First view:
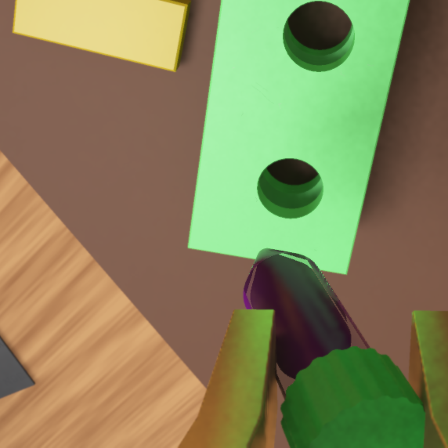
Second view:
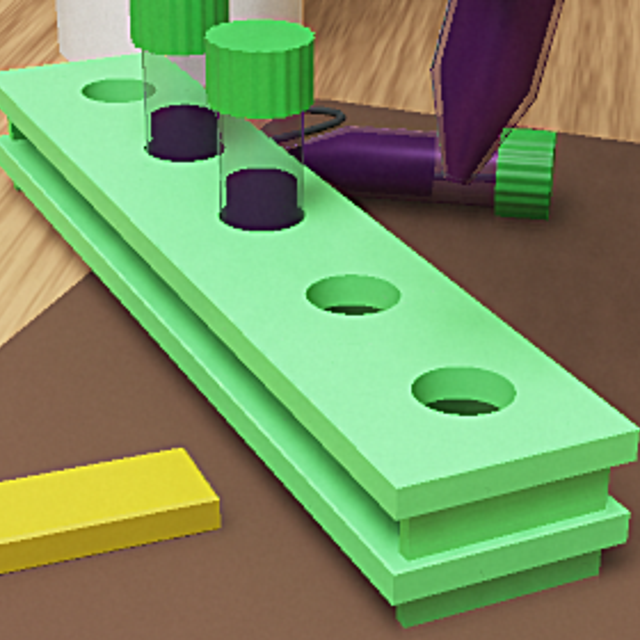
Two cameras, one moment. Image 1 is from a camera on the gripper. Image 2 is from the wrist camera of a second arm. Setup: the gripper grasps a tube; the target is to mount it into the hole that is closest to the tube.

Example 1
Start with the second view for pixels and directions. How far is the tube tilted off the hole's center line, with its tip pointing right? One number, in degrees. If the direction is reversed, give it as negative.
-12.6
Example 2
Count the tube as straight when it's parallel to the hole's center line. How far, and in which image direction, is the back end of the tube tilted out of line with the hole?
12.6° to the right
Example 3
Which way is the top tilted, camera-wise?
Away from the camera.
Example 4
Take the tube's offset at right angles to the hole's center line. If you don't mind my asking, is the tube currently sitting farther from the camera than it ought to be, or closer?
closer
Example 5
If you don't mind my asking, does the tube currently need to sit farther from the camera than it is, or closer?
farther
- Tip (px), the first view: (266,256)
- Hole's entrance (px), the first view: (290,188)
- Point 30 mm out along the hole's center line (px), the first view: (283,243)
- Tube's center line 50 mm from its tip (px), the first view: (339,395)
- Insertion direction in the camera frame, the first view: [0.00, -0.39, 0.92]
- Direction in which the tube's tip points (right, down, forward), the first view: [-0.31, -0.35, 0.88]
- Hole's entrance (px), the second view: (463,390)
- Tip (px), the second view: (456,181)
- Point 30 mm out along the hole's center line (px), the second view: (473,220)
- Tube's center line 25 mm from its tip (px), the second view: (501,17)
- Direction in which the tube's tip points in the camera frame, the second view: [-0.25, 0.91, 0.34]
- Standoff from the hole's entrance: 37.1 mm
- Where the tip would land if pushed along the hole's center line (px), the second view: (445,394)
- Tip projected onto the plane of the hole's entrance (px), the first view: (277,187)
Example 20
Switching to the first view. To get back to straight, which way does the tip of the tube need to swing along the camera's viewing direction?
Toward the camera
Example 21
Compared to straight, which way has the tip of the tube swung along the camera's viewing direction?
Away from the camera
